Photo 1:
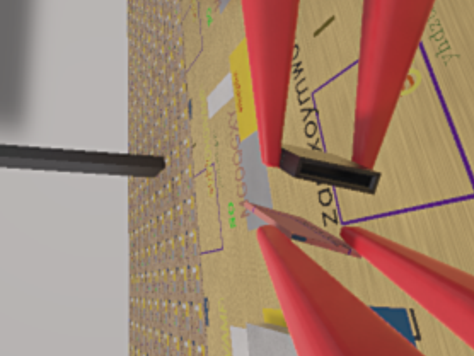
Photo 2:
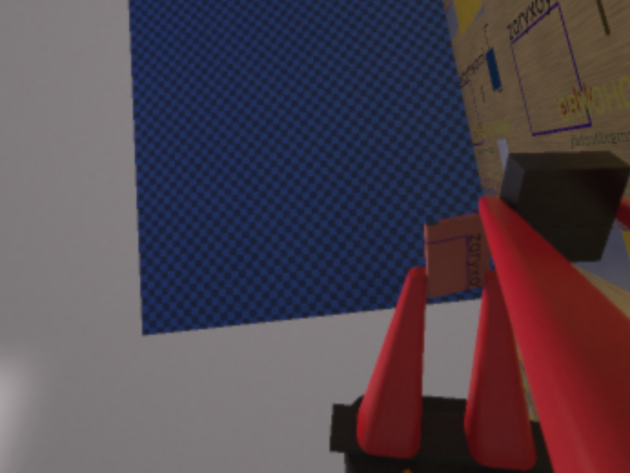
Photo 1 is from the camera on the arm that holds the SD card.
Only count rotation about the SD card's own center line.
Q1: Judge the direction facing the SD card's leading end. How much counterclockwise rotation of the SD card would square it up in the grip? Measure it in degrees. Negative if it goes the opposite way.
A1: -16

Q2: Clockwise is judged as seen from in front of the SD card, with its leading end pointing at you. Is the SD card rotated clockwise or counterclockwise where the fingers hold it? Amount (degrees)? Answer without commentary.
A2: Counterclockwise, 16°

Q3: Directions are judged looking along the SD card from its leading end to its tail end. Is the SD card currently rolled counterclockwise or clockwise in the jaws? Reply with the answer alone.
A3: Counterclockwise

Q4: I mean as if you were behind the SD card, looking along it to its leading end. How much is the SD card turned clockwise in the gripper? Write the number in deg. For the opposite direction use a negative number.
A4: 16

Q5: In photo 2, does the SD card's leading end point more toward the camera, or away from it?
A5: Toward
